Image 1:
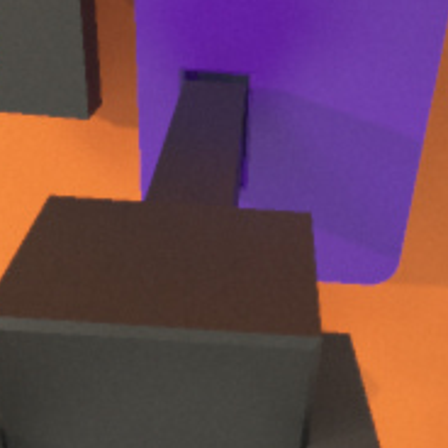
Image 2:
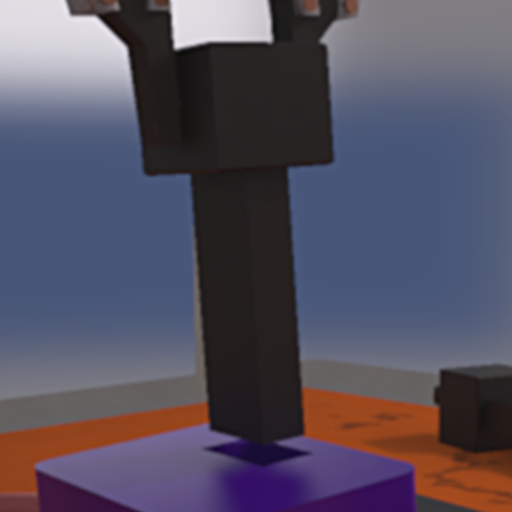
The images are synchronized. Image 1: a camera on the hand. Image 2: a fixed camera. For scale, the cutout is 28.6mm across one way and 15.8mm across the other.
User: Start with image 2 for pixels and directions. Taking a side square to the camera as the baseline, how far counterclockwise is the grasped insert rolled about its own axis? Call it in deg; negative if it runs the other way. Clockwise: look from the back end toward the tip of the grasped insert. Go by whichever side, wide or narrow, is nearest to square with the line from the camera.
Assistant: 34.7
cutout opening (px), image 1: (214, 132)
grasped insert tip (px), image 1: (213, 138)
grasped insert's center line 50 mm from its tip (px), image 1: (194, 238)
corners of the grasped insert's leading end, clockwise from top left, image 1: (184, 79), (245, 84), (239, 192), (183, 188)
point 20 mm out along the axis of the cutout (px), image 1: (208, 165)
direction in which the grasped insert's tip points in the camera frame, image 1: [0.02, -0.57, 0.82]
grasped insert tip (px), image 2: (256, 432)
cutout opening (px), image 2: (256, 450)
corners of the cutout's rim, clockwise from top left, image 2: (205, 448), (250, 437), (309, 453), (263, 465)
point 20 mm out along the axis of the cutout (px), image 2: (251, 381)
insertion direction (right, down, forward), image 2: [0.06, 0.99, 0.14]
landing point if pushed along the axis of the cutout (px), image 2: (257, 451)
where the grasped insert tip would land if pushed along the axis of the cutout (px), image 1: (214, 130)
